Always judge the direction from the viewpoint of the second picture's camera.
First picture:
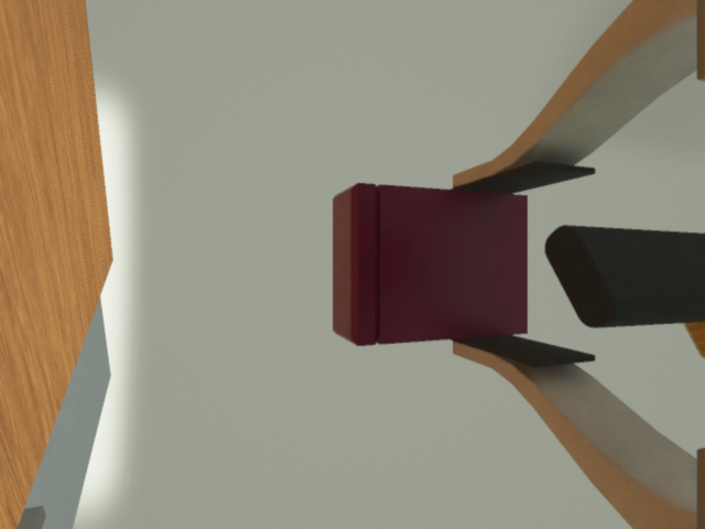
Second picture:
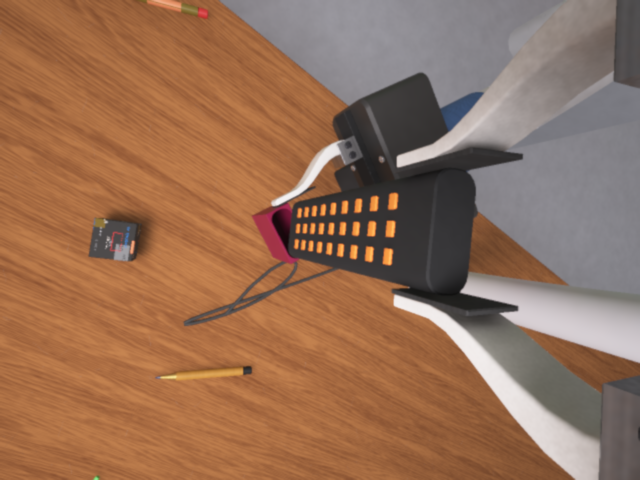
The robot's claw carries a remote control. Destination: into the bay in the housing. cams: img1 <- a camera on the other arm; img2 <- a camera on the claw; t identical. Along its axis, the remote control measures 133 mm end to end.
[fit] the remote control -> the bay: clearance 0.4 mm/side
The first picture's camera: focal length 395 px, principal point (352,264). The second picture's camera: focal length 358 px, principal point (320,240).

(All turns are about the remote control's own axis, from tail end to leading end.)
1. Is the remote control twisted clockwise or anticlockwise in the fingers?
clockwise
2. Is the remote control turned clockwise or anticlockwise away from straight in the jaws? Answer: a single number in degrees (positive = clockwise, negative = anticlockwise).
5
